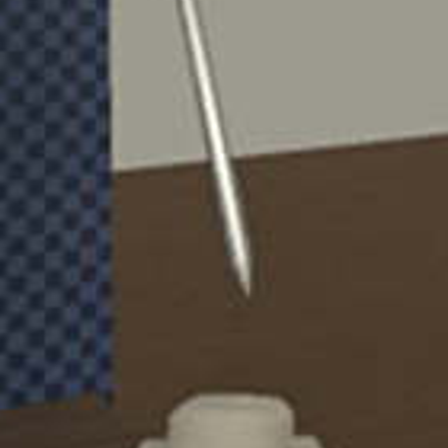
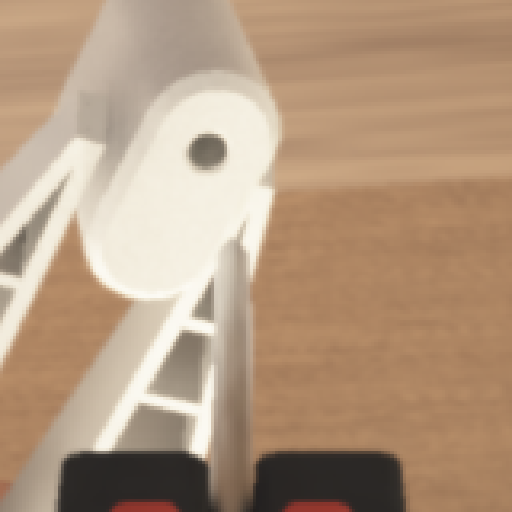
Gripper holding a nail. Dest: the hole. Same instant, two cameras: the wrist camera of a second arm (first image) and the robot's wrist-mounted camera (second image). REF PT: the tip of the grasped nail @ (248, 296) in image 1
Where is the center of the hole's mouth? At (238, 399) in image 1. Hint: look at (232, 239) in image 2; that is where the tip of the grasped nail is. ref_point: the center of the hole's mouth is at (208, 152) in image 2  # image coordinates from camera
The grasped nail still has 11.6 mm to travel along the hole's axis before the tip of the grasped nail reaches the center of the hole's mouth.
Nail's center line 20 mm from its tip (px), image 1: (215, 137)
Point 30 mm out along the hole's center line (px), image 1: (244, 146)
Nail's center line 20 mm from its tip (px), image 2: (232, 333)
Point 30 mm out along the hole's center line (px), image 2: (275, 334)
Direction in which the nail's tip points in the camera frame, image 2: [0.00, -0.46, 0.89]
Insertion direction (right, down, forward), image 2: [-0.19, -0.59, 0.78]
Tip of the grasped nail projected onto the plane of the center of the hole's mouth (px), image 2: (209, 174)
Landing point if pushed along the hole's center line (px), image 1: (245, 401)
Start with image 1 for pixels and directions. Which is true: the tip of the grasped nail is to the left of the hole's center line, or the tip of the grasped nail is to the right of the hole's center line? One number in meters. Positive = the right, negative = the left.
+0.001
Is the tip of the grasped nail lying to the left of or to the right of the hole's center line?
Right
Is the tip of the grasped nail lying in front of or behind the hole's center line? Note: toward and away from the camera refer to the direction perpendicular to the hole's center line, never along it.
In front
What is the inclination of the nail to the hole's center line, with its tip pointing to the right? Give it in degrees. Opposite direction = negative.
+13.6
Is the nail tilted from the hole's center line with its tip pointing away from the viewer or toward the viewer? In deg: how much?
5.4° toward
